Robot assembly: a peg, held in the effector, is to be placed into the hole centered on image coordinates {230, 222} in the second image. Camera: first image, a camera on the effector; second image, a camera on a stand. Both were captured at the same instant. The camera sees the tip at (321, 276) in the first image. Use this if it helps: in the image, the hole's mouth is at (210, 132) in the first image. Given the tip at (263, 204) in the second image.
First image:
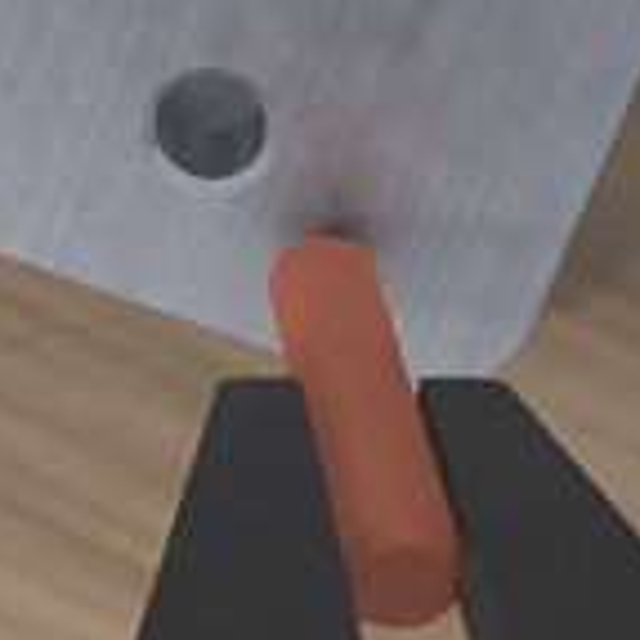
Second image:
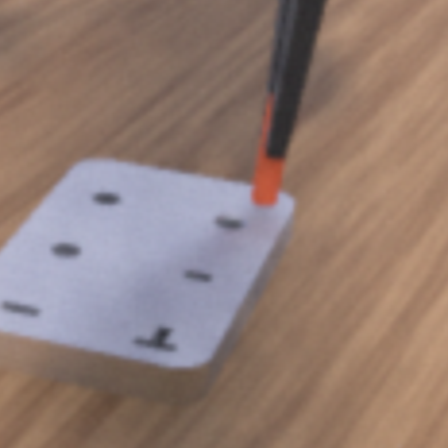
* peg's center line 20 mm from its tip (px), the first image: (368, 459)
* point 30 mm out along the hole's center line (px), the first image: (194, 348)
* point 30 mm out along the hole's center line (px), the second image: (240, 120)
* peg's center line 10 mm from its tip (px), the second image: (269, 169)
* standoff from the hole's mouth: 2.1 mm
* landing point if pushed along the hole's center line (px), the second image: (262, 211)
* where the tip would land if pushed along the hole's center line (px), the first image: (320, 261)
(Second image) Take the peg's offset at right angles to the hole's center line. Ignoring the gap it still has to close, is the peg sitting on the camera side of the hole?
No
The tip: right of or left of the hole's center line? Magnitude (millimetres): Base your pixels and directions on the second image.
8.3 mm right
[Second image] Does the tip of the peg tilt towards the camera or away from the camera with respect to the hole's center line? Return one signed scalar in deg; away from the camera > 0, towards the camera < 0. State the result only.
-8
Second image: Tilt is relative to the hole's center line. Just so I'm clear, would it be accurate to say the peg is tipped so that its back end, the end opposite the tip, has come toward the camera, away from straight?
No
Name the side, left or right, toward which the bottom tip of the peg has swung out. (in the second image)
left
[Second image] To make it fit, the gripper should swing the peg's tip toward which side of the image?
Right
